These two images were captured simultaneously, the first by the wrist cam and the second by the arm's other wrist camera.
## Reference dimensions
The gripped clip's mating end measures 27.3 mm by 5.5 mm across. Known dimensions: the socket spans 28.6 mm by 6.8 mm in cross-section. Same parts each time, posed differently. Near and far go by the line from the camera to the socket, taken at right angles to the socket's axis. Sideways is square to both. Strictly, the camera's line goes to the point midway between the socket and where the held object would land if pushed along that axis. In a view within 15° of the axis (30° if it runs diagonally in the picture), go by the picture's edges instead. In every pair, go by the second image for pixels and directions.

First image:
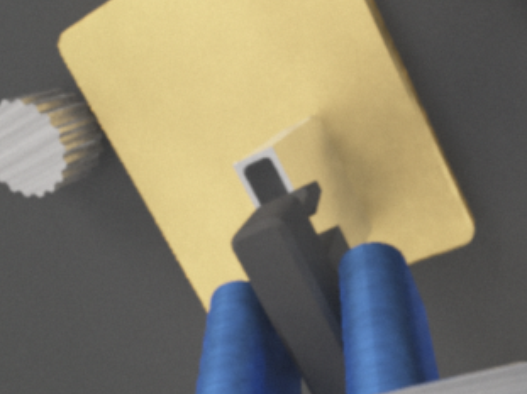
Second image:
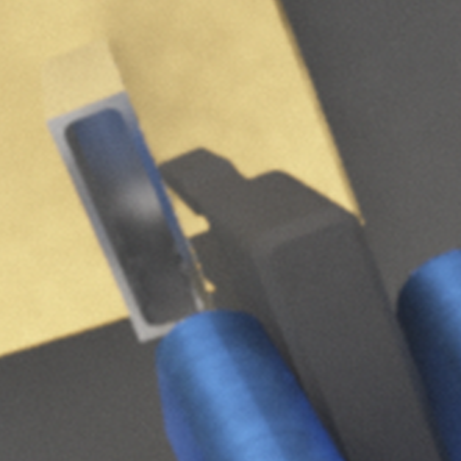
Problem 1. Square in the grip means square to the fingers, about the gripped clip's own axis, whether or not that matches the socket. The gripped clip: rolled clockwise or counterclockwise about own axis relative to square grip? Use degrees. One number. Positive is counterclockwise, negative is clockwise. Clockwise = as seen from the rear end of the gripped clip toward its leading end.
8

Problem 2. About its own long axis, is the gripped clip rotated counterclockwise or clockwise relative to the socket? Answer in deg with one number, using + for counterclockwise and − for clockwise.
0

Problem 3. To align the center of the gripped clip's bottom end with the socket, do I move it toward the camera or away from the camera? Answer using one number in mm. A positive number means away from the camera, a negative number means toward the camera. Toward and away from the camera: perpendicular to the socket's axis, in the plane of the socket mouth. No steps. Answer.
-5.7
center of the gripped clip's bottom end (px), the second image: (217, 246)
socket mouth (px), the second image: (133, 220)
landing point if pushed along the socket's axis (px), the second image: (215, 242)

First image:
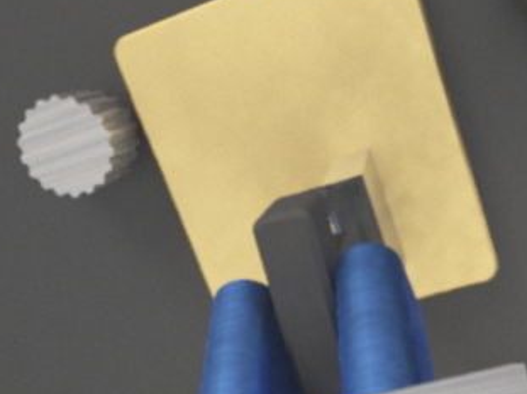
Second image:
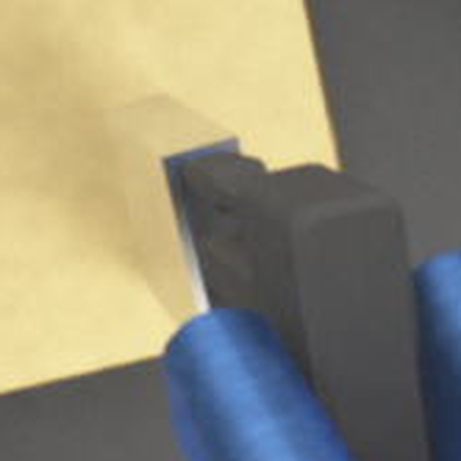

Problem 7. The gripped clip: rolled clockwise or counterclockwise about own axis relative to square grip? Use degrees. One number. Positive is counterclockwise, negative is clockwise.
-4

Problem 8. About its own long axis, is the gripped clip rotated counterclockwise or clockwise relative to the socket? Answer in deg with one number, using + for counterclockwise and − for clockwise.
-4

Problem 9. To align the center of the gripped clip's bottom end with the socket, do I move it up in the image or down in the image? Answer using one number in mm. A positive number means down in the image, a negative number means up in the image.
4.3
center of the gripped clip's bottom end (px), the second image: (224, 254)
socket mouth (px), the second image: (225, 258)
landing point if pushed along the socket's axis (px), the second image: (192, 225)

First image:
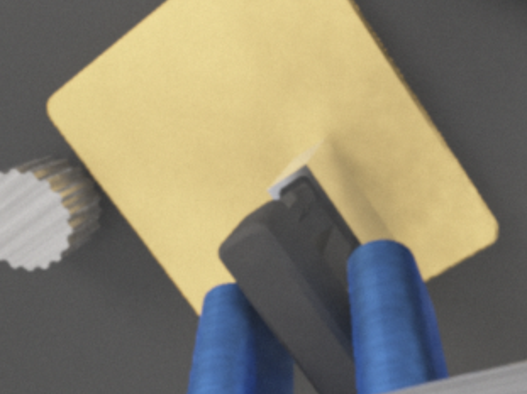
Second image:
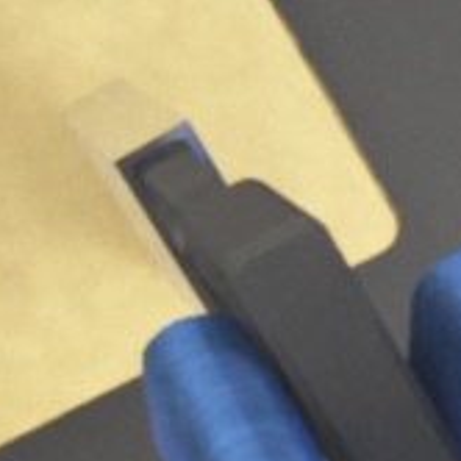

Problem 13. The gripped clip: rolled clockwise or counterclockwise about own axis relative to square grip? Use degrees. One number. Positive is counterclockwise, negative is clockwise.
16

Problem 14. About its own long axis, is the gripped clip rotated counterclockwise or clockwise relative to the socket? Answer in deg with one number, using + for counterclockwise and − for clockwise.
0

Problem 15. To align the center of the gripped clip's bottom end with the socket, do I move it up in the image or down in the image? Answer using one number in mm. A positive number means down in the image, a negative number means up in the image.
0.3
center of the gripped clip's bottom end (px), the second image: (215, 246)
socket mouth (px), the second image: (216, 248)
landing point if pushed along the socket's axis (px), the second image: (214, 246)

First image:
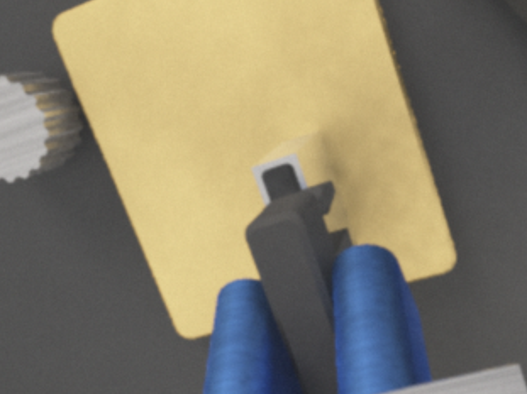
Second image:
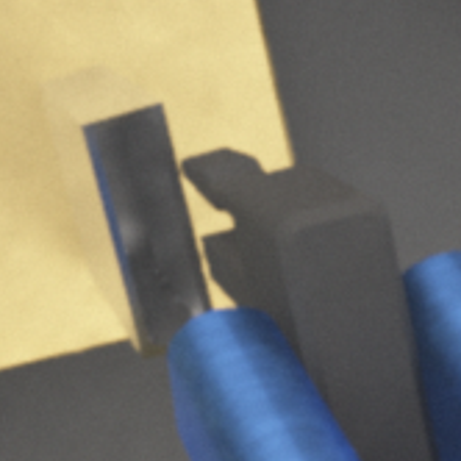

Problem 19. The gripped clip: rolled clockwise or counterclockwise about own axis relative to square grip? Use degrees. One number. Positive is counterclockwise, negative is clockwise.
0

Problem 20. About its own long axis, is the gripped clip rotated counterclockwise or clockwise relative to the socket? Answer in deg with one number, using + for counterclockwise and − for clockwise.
0

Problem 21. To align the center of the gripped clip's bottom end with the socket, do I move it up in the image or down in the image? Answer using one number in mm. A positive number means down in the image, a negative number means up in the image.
-0.8
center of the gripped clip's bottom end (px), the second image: (227, 249)
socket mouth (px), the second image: (152, 235)
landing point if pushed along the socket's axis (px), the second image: (222, 244)

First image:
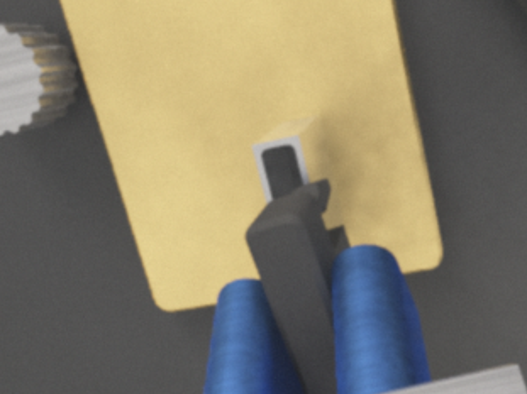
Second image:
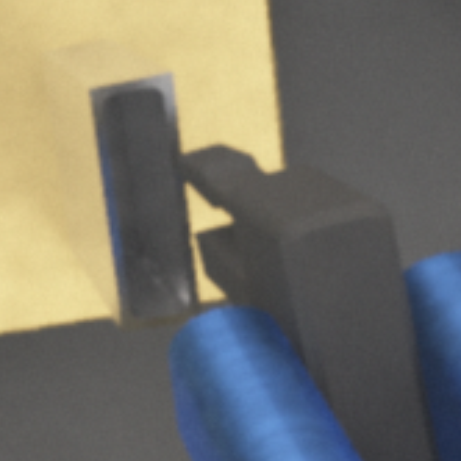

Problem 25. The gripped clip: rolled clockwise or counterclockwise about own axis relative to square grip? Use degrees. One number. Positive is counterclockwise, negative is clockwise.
0

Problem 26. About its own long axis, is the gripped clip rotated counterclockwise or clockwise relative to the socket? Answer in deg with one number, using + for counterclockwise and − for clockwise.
6

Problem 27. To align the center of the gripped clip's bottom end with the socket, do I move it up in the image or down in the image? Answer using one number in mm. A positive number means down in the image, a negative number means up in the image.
-3.8
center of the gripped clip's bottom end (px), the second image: (221, 245)
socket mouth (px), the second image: (146, 206)
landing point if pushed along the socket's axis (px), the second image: (215, 240)
